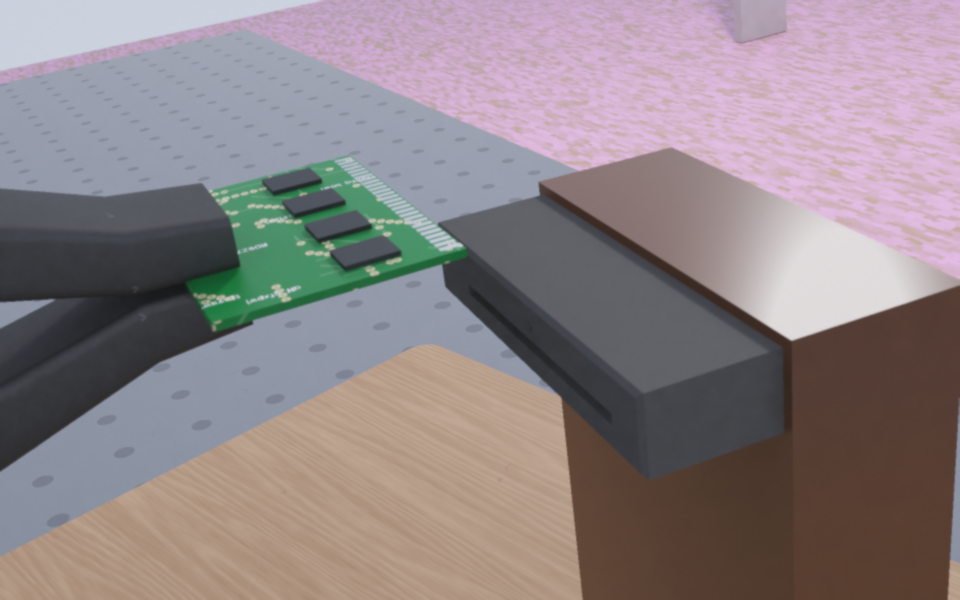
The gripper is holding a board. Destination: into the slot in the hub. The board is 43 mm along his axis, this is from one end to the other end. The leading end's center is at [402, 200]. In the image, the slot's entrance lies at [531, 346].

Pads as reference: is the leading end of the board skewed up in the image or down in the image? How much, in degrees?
0°

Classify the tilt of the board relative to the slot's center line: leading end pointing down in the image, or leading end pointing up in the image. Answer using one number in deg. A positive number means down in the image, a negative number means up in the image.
-1

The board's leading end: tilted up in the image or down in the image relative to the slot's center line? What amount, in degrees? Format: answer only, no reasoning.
up, 1°

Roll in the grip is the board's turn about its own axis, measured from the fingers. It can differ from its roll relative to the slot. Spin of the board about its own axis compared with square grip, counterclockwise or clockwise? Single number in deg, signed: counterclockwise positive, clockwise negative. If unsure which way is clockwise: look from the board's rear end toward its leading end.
0

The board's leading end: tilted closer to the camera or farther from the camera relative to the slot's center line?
farther

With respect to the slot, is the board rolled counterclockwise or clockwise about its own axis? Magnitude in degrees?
clockwise, 2°

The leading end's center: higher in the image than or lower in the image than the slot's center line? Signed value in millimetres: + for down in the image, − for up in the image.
-32

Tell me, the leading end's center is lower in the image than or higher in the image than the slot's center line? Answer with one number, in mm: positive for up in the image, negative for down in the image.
32

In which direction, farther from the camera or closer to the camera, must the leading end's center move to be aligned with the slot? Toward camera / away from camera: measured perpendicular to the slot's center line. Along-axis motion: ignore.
closer

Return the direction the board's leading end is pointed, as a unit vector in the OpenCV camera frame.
[0.90, -0.28, 0.33]

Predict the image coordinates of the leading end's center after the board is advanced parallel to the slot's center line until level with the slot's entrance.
[455, 186]

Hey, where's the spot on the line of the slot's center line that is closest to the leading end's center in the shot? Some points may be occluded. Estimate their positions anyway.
[476, 363]

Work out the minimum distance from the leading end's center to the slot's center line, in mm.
36 mm
